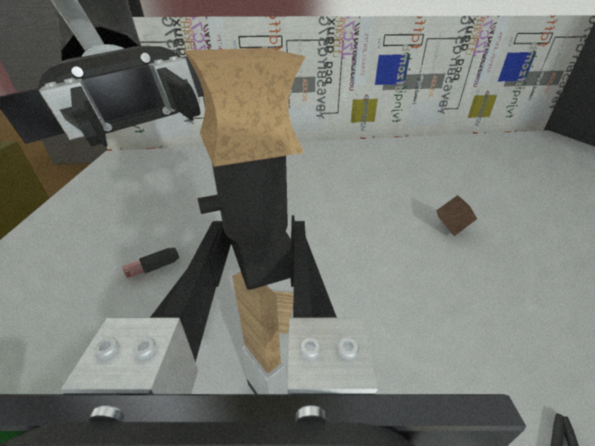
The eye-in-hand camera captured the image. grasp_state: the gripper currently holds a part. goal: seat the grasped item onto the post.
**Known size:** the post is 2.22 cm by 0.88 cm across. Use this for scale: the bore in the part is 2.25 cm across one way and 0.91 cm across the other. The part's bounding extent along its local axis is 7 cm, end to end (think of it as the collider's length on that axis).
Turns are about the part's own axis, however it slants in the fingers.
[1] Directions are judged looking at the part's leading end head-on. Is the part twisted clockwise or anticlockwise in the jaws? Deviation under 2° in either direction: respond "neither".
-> Clockwise

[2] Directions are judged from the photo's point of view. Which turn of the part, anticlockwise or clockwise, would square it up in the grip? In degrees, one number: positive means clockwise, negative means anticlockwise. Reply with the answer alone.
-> 22
